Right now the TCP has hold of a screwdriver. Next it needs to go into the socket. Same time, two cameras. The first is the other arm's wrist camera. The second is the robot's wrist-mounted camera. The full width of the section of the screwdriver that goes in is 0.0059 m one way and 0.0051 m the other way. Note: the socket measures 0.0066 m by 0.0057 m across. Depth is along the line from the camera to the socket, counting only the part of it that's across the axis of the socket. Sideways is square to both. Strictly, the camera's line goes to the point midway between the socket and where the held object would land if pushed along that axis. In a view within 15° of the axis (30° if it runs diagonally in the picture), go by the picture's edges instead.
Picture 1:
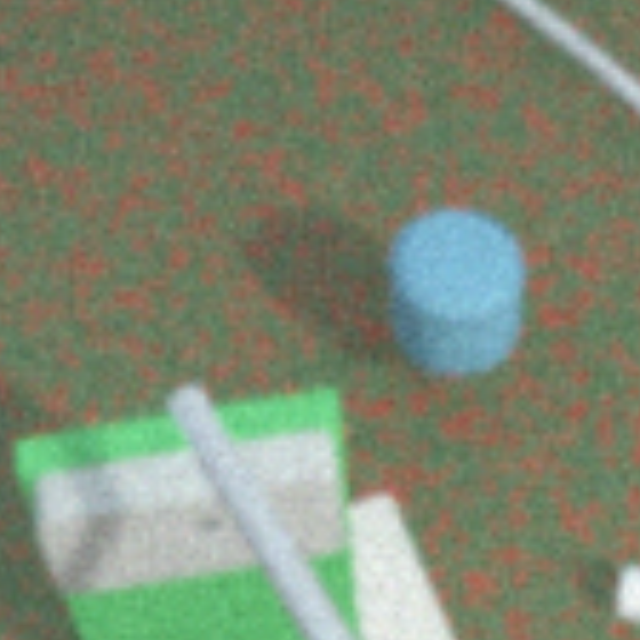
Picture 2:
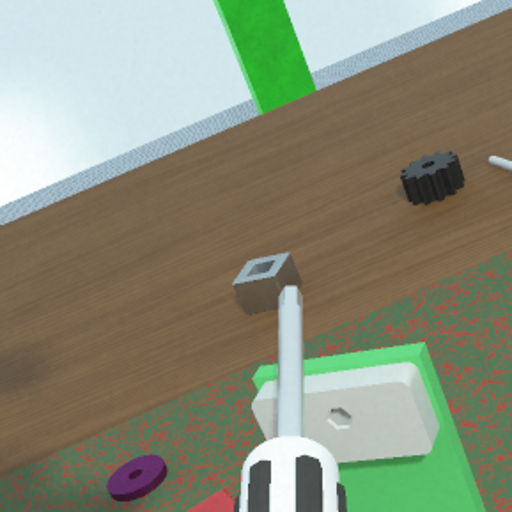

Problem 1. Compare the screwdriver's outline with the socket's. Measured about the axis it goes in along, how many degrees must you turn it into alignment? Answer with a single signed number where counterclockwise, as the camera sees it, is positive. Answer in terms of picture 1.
+20.8 degrees
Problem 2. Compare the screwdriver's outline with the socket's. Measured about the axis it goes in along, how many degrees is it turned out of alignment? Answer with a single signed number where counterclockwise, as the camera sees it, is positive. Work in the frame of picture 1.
-20.8 degrees
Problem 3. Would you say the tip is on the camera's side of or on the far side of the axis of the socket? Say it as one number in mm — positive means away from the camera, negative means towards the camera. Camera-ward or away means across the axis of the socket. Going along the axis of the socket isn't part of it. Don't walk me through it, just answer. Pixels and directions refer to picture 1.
-40.7
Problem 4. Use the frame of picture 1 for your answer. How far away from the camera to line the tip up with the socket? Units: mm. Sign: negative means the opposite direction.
40.7
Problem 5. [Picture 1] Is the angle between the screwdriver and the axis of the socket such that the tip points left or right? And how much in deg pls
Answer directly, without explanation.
20.2° left
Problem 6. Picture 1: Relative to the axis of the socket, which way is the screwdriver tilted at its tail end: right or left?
Right
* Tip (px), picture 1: (183, 397)
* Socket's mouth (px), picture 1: (198, 528)
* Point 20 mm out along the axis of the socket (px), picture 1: (212, 638)
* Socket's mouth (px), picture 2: (339, 418)
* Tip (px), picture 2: (290, 294)
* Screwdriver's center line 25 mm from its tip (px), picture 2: (290, 342)
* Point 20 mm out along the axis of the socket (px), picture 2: (316, 464)
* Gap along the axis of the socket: 2.0 mm
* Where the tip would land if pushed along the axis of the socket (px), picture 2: (293, 291)
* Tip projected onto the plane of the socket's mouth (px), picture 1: (182, 386)
